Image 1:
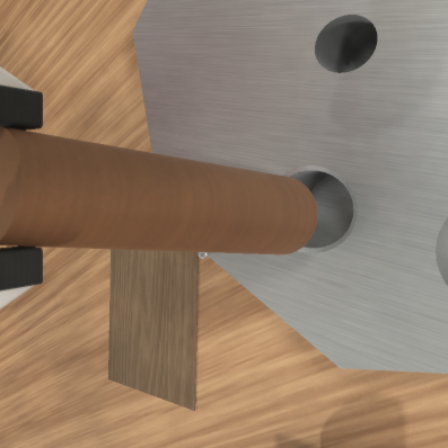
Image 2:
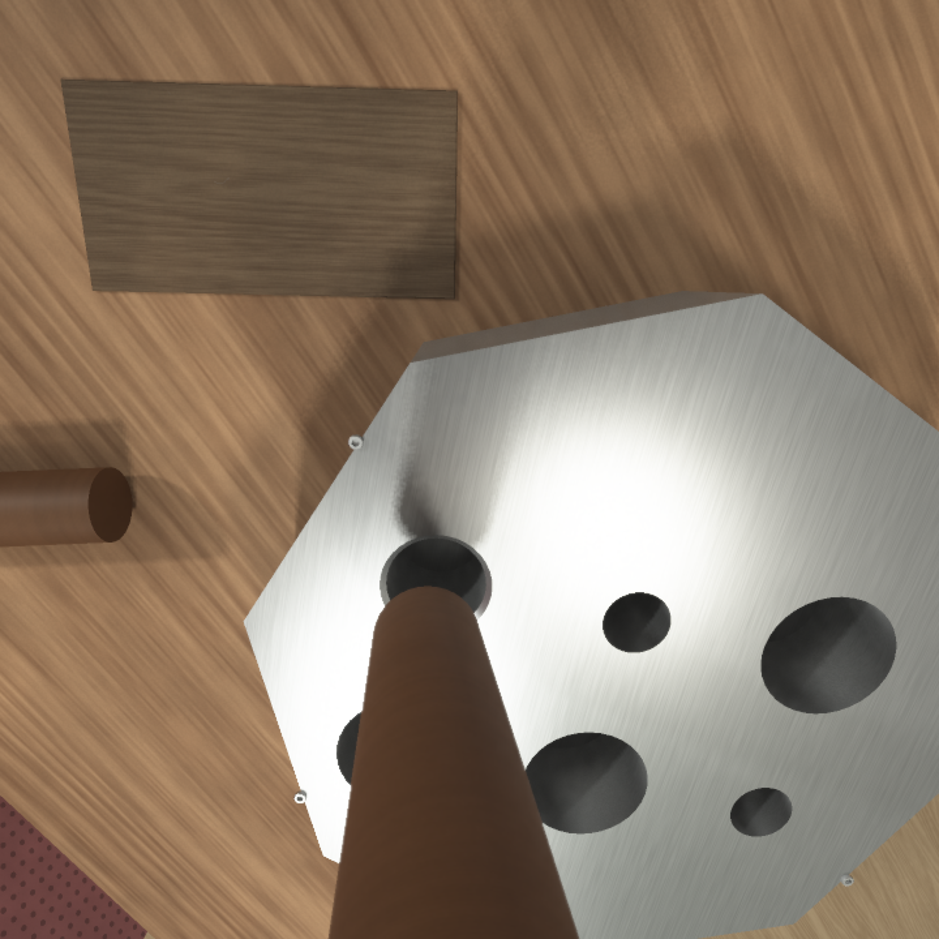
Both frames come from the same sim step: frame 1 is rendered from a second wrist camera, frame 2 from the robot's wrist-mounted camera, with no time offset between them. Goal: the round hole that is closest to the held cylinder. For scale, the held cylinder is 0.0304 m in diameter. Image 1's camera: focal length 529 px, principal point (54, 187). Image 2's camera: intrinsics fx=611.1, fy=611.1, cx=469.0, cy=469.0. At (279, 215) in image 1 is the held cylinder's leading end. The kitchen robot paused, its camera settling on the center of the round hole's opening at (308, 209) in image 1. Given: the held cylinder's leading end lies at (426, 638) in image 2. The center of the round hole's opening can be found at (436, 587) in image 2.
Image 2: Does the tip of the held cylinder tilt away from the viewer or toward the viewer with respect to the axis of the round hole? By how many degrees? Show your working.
If it were straight, the held cylinder would be seen about 33° from end-on
It's seen about 22° from end-on
Its tail end leans 33 - 22 = 11° toward the viewer, so its tip points away from the viewer
Answer: Away, 11°
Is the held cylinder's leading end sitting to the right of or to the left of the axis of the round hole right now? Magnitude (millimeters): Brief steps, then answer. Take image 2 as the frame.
Tip at (426, 638), round hole at (436, 587)
Gap along the axis ≈ 30.2 mm
Pushed straight in, it lands at (431, 587)
Its miss has a component of 4.3 px to the left
Scale that way ≈ 3.03 px/mm
Offset = 4.3 / 3.03 = 1.4 mm
Answer: Left, 1.4 mm
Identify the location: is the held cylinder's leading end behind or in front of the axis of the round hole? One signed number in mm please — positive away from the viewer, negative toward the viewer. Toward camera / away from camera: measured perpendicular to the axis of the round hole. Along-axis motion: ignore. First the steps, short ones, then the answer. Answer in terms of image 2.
Image 2: tip at (426, 638), round hole at (436, 587)
Image 1: tip at (279, 215), round hole at (308, 209)
Let g be the gap along the axis, d the offset away from image 2's camera, and s the offset to the right in image 2
s ≈ -1.4 mm
In image 2 it looks 14.4 mm out along the axis: 0.47 g + 0.88 d + 0.01 s = 14.4
In image 1 it looks 10.4 mm out along the axis: 0.34 g - 0.92 d - 0.19 s = 10.4
Solving: g = 30.3 mm, d = 0.2 mm
Answer: 0.2
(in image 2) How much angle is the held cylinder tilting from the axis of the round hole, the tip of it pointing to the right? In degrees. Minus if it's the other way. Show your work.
Tip at (426, 638)
50 mm back along its center line: (434, 733)
If it were straight, that would be at (413, 773)
The difference has a component of 17.5 px to the right
At about 4.91 px/mm, that's 17.5 / 4.91 = 3.6 mm
Its tail end leans asin(3.6 / 50) = 4° that way, so its tip points to the left
Answer: -4
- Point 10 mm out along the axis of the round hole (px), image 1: (299, 209)
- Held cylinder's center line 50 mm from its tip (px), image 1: (190, 206)
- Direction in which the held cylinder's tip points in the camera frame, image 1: [0.83, 0.09, 0.55]
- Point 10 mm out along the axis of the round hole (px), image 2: (434, 602)
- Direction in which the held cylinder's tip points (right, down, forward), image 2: [-0.10, -0.11, 0.99]
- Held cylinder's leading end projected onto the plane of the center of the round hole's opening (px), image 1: (309, 212)
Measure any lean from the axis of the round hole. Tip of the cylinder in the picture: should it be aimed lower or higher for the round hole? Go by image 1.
higher
